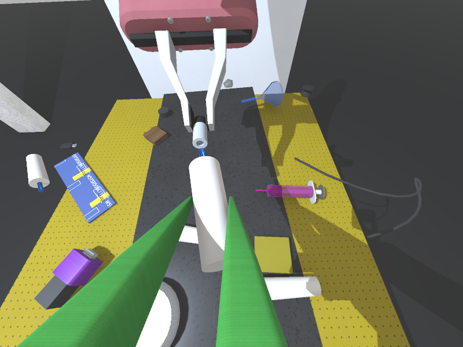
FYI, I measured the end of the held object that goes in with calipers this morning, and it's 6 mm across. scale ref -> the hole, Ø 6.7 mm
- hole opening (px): [200, 143]
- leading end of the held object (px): [201, 150]
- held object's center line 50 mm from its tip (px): [209, 196]
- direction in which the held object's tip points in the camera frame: [-0.23, -0.73, 0.64]
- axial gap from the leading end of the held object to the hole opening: 4 mm
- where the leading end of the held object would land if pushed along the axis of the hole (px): [201, 147]
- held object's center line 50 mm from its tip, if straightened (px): [201, 201]

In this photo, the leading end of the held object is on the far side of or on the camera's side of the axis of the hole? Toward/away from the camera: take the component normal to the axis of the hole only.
far side

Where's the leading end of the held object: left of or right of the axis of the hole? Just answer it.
right

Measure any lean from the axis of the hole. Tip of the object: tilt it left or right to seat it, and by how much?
Right by 6.4°

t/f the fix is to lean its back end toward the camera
false
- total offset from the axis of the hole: 4 mm
